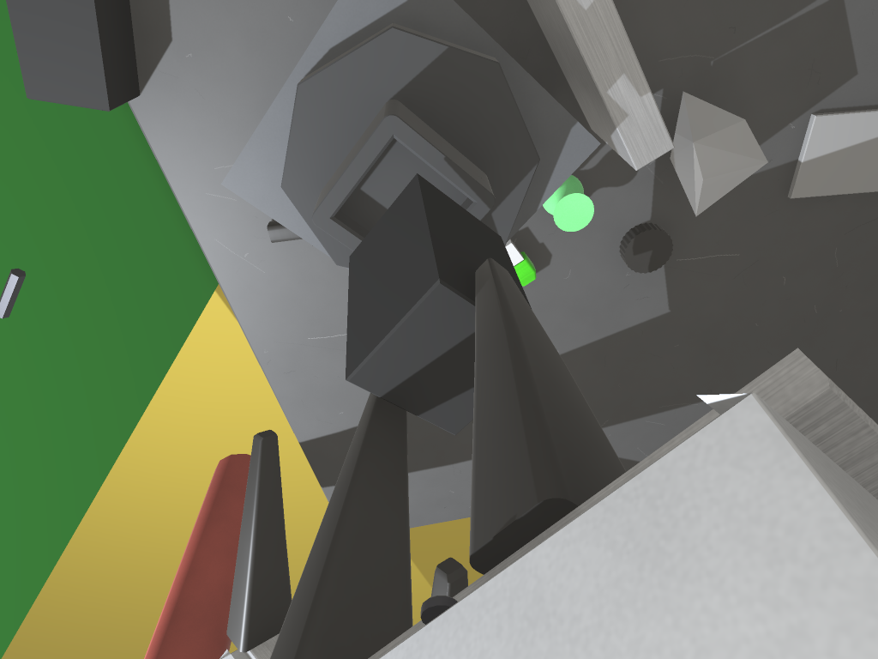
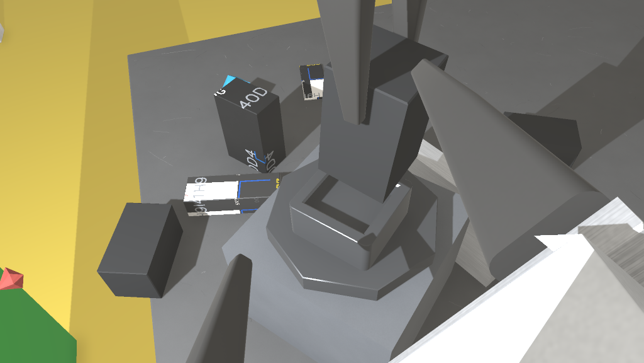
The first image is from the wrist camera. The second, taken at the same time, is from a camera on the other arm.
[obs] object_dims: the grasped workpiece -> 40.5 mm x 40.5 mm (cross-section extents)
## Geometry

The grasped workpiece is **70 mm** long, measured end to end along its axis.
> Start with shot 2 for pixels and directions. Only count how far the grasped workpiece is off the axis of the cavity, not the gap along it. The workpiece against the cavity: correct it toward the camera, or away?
away

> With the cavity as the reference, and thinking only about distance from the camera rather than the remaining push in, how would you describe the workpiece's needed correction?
Further from the camera

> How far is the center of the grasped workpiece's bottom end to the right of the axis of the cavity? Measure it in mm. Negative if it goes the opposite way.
8.7

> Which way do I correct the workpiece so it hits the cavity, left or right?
left

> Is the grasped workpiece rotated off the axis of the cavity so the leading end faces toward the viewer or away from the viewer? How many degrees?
away, 3 degrees

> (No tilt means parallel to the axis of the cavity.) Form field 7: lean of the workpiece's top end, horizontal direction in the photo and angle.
Right, 4°
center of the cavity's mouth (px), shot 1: [403, 210]
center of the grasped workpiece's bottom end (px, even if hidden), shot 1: [425, 245]
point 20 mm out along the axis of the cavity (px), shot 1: [403, 229]
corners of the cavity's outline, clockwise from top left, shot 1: [393, 138], [473, 203], [411, 272], [333, 217]
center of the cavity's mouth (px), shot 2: [351, 193]
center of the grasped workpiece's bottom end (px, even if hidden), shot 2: [368, 163]
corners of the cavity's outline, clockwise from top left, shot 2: [340, 159], [397, 185], [363, 232], [304, 201]
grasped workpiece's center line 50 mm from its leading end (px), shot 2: [381, 94]
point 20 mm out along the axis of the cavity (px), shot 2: [352, 171]
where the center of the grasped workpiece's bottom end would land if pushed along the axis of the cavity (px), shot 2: [365, 195]
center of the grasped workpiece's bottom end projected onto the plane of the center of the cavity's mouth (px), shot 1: [423, 216]
